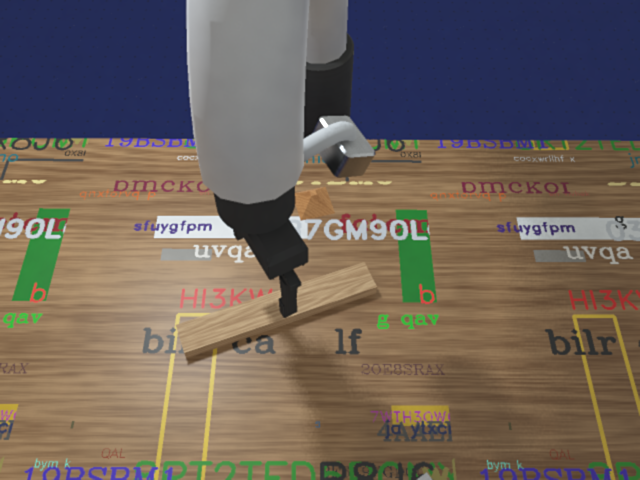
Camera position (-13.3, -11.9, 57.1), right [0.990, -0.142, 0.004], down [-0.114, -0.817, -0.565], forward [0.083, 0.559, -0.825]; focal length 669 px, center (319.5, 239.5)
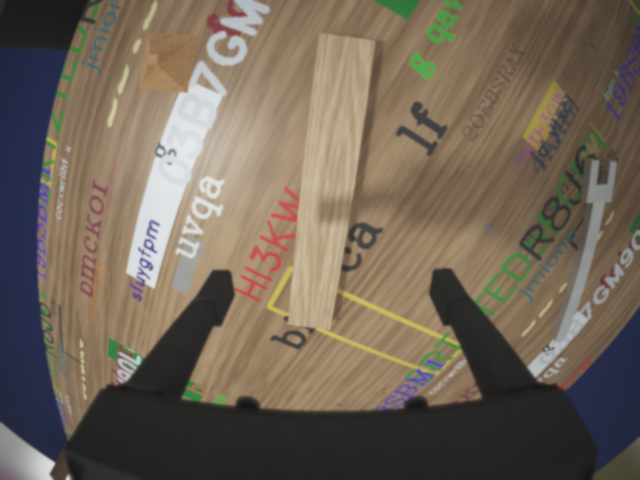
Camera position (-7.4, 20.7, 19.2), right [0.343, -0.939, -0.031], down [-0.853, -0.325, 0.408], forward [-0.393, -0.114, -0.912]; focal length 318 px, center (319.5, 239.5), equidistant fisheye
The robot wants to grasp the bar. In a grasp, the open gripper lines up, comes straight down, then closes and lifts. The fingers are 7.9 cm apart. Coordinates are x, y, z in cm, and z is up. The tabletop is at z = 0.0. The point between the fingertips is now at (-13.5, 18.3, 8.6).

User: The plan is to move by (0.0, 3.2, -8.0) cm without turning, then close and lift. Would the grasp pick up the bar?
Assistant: No

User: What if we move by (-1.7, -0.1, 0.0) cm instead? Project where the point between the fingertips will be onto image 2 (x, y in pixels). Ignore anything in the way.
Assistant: (318, 317)

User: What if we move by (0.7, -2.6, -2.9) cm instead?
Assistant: (387, 257)
